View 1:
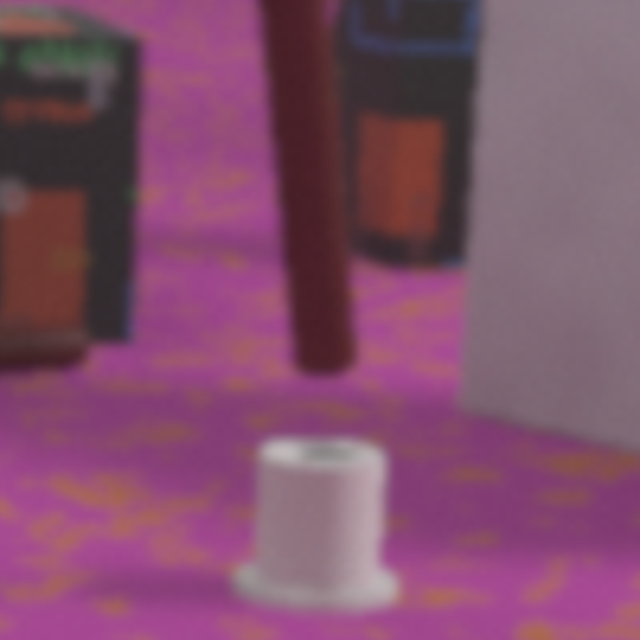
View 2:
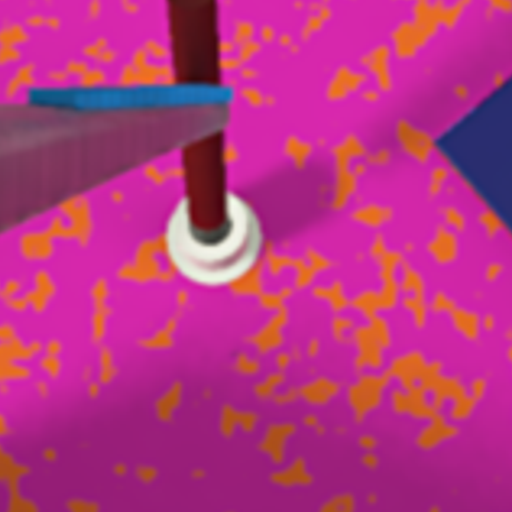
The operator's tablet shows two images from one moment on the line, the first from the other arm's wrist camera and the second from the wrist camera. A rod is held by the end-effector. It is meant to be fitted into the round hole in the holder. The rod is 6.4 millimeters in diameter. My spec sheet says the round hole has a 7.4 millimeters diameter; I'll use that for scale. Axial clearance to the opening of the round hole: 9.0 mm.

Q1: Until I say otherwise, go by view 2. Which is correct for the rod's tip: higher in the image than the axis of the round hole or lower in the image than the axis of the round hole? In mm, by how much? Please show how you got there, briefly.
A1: Bottom at (207, 213), round hole at (210, 224)
Gap along the axis ≈ 9.0 mm
Pushed straight in, it lands at (210, 223)
Its miss has a component of 0.3 px toward the top of the picture
Scale that way ≈ 6.01 px/mm
Offset = 0.3 / 6.01 = 0.0 mm
=> 0.0 mm
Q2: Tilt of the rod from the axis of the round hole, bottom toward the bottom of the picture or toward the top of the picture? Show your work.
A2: Bottom at (207, 213)
30 mm back along its center line: (199, 101)
If it were straight, that would be at (196, 170)
The difference has a component of 72.7 px toward the top of the picture
At about 7.13 px/mm, that's 72.7 / 7.13 = 10.2 mm
Its tail end leans asin(10.2 / 30) = 20° that way, so its bottom points toward the bottom of the picture
=> Down
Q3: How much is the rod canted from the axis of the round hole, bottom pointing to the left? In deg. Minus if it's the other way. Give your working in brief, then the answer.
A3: Bottom at (207, 213)
30 mm back along its center line: (199, 101)
If it were straight, that would be at (196, 170)
The difference has a component of 1.9 px to the right
At about 7.38 px/mm, that's 1.9 / 7.38 = 0.3 mm
Its tail end leans asin(0.3 / 30) = 1° that way, so its bottom points to the left
=> 1
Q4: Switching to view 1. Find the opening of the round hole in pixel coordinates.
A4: (322, 453)
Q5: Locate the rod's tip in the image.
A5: (325, 361)
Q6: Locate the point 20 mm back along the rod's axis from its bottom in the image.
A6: (308, 172)
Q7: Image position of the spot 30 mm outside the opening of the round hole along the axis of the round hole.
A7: (338, 141)
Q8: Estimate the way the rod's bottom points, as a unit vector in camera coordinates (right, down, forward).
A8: [0.11, 0.83, 0.55]
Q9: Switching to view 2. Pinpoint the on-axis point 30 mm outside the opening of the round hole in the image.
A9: (199, 185)
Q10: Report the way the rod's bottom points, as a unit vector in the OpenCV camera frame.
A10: [0.03, 0.68, 0.73]
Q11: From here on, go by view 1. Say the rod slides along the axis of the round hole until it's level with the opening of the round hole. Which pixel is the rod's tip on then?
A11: (320, 453)
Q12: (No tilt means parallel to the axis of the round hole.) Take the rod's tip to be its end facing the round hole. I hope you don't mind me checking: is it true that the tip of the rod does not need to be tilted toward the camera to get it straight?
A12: No
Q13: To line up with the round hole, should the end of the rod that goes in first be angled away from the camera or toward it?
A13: toward
